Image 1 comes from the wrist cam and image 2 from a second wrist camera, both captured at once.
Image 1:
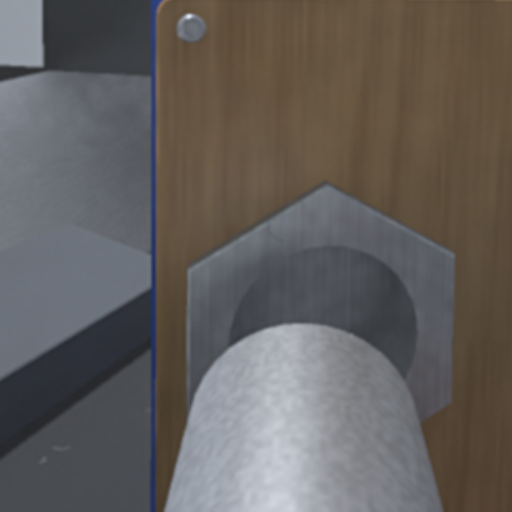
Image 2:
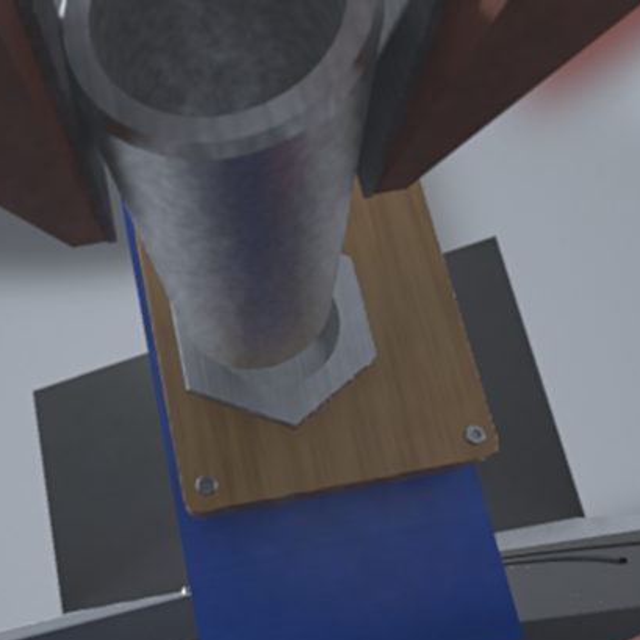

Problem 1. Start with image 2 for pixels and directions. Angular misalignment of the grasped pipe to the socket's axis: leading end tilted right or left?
Right
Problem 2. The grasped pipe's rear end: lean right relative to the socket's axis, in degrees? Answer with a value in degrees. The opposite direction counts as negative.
-8
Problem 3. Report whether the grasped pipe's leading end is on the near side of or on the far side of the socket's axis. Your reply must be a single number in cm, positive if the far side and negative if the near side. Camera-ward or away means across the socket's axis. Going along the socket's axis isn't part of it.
-0.39
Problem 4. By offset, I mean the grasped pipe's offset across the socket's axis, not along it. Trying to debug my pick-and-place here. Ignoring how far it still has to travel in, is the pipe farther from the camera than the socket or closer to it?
Closer
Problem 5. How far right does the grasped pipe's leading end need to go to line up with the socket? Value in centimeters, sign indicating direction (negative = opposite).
0.49
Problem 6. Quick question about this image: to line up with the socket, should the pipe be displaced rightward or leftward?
It should be displaced rightward.
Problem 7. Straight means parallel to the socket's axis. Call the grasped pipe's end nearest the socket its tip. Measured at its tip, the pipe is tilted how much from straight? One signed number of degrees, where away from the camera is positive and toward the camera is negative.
+4°
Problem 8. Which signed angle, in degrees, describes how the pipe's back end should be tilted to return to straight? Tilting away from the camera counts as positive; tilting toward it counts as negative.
+4°
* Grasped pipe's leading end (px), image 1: [303, 435]
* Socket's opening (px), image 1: [325, 340]
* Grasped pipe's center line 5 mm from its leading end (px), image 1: [303, 469]
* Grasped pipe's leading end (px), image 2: [253, 294]
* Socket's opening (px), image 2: [272, 320]
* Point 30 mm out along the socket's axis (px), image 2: [293, 237]
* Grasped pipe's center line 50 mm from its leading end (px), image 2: [220, 47]
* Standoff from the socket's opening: 1.62 cm
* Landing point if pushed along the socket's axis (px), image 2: [247, 332]
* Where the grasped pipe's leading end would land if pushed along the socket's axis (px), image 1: [287, 353]
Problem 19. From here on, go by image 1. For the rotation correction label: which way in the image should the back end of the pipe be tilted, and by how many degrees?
Right, 8°
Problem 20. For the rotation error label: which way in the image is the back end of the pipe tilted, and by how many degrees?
Left, 8°
